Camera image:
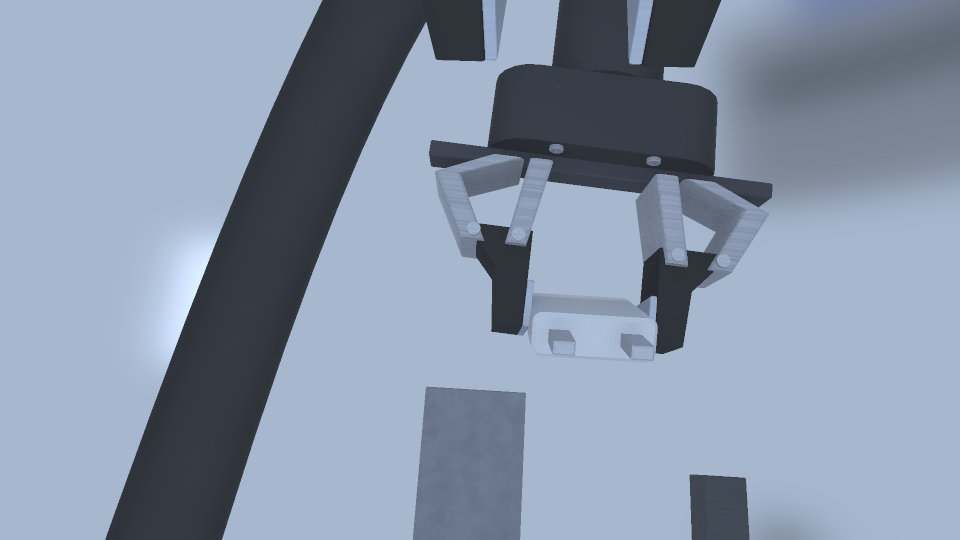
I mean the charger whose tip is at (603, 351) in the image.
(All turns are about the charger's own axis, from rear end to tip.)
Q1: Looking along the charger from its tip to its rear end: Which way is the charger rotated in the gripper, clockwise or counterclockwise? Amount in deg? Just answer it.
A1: counterclockwise, 4°

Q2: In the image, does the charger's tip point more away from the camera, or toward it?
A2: toward

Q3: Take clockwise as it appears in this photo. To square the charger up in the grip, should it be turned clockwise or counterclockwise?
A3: clockwise

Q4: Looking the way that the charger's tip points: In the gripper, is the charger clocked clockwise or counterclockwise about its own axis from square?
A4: clockwise
